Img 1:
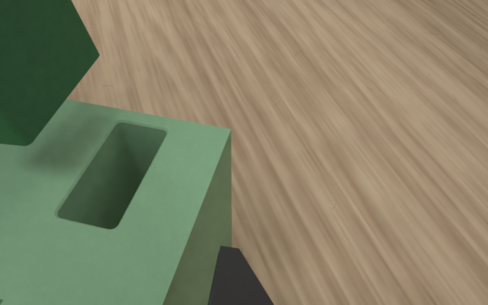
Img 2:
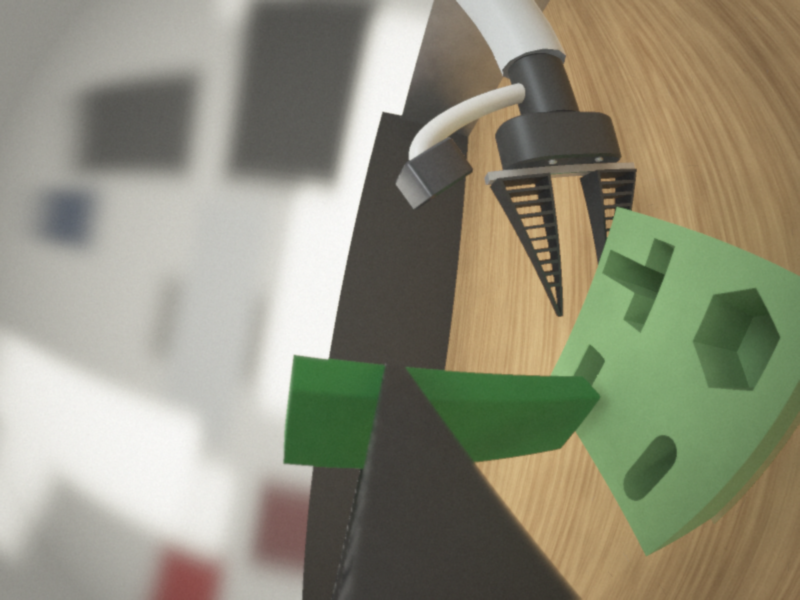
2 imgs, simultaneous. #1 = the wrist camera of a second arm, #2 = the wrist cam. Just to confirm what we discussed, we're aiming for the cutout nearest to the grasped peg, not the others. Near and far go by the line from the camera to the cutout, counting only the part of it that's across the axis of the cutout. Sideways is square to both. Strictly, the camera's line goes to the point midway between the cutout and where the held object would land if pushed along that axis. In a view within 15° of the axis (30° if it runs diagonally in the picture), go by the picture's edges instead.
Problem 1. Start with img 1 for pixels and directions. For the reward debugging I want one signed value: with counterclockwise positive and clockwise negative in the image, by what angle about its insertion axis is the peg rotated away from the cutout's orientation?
-2.2°

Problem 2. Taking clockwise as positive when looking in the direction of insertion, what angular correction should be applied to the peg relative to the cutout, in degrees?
-2.2°

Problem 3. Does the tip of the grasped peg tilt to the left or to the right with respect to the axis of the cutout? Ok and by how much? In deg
11.0° right

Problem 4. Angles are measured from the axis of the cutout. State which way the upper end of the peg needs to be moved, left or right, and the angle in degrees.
Right, 11.0 degrees

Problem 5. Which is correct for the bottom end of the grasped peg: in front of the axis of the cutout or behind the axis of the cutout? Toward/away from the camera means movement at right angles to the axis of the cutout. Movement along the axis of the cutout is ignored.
Behind

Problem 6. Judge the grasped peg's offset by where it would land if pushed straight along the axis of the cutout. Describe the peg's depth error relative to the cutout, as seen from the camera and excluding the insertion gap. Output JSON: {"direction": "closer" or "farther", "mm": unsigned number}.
{"direction": "farther", "mm": 20.9}
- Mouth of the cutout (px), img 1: [116, 168]
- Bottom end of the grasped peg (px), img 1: [44, 94]
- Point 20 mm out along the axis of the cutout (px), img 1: [101, 120]
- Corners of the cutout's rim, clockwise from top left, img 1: [117, 120], [168, 129], [114, 229], [53, 215]
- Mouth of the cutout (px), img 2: [581, 380]
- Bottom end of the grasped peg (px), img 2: [570, 414]
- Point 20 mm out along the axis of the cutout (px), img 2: [557, 378]
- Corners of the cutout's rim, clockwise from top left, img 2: [589, 343], [605, 360], [573, 415], [560, 396]
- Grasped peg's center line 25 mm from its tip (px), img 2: [540, 417]
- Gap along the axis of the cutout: 18.6 mm
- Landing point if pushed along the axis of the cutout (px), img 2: [594, 414]
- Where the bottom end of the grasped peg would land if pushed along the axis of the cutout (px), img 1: [62, 138]
